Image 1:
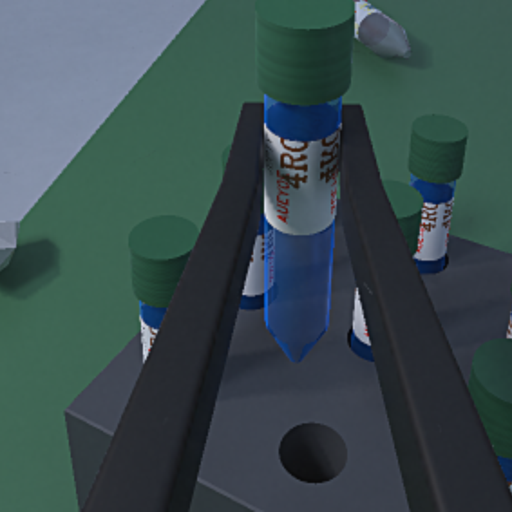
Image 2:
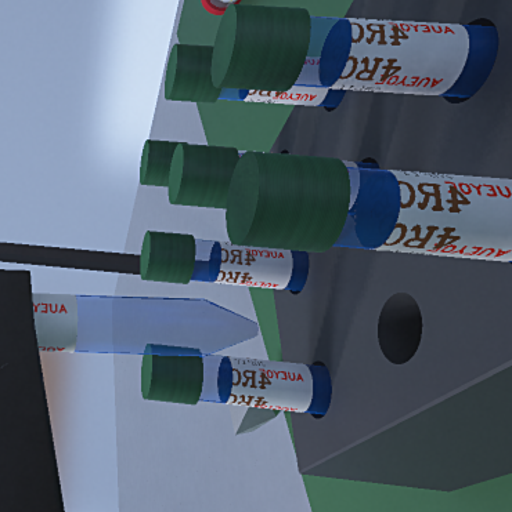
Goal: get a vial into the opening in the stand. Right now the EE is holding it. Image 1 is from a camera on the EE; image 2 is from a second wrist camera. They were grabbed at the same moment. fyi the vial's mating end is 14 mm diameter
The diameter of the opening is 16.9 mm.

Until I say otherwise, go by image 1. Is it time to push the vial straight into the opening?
Not yet. Tilt the vial's tail end 6° further from the camera, pivoting on its tip. Shift the vial 5 mm to the right. Then guide it straight in.
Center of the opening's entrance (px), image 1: (313, 451)
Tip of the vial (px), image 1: (296, 356)
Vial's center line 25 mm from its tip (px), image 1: (298, 279)
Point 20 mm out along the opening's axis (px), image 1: (316, 394)
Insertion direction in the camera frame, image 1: [-0.02, 0.89, 0.45]
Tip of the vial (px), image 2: (255, 329)
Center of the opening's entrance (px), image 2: (398, 328)
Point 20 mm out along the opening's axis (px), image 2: (310, 319)
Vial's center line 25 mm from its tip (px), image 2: (152, 325)
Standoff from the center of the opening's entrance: 31 mm
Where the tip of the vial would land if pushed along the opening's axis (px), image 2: (388, 342)
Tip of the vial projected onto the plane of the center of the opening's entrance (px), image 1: (292, 447)

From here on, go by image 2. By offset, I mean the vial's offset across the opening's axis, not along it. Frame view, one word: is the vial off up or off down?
down

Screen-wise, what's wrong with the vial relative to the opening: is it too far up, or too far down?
It's too far down on the screen.
